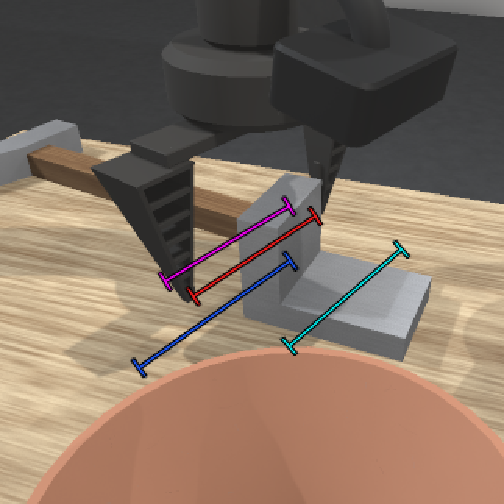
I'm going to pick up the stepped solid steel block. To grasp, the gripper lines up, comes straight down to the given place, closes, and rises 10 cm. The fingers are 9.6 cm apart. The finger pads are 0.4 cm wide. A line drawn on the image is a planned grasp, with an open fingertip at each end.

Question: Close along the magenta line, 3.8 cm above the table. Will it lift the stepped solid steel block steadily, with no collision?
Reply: No.
